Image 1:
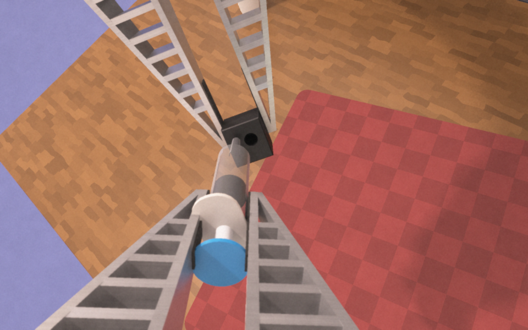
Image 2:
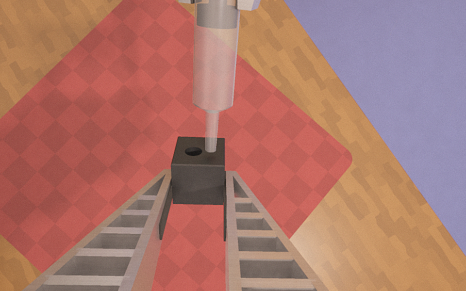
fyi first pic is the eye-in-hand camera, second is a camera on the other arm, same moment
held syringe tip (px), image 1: [236, 141]
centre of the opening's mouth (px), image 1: [251, 139]
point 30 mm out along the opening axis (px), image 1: [249, 163]
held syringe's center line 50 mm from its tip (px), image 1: [229, 196]
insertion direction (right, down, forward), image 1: [-0.01, -0.41, 0.91]
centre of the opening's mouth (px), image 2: [193, 151]
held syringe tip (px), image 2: [210, 149]
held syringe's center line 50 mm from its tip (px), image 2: [217, 9]
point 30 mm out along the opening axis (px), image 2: [192, 77]
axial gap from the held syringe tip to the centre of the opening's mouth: 0.0025 m
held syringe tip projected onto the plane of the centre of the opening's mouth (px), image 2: [210, 155]
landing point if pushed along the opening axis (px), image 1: [236, 139]
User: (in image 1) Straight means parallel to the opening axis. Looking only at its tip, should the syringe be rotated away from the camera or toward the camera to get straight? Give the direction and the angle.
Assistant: Away from the camera, 3.8°
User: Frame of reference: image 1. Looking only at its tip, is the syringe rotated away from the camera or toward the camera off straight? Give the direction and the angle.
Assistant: Toward the camera, 3.8°
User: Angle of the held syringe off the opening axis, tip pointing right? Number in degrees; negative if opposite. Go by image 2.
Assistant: -1.7
